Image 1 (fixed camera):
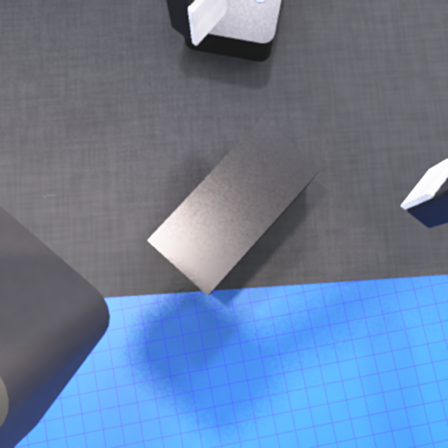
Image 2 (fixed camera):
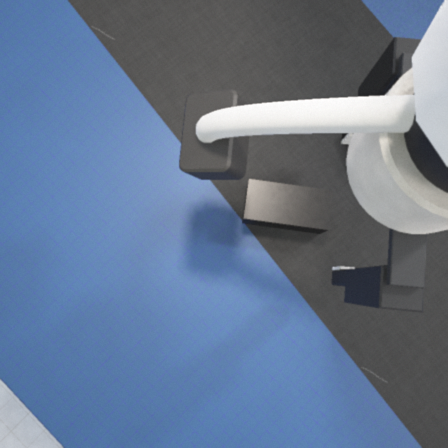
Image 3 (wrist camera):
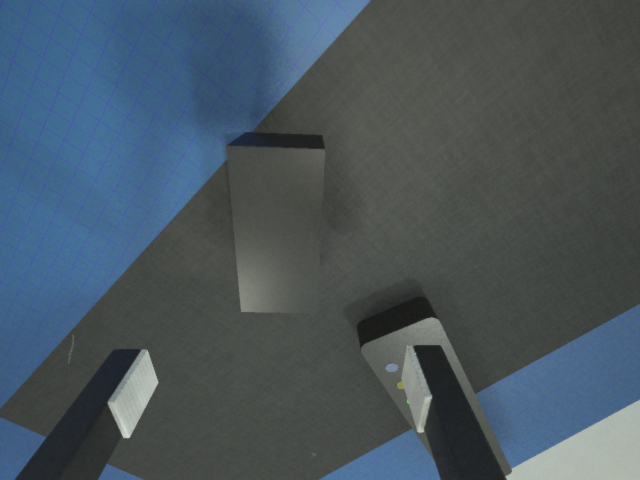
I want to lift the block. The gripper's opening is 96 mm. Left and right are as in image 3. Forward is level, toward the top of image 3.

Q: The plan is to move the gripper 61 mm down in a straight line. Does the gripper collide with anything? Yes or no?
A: Yes
